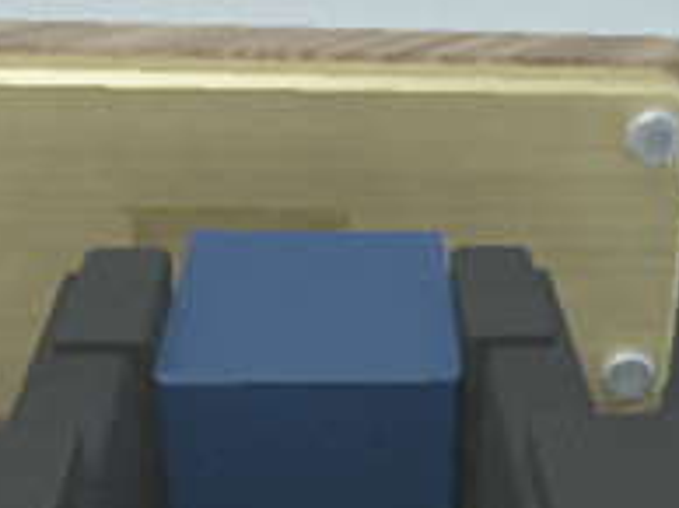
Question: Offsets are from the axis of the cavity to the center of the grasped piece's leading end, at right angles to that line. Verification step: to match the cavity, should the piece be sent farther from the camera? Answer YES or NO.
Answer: YES
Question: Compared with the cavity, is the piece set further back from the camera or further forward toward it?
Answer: Further forward
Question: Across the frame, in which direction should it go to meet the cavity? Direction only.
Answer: left
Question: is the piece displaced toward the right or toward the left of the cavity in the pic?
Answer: toward the right
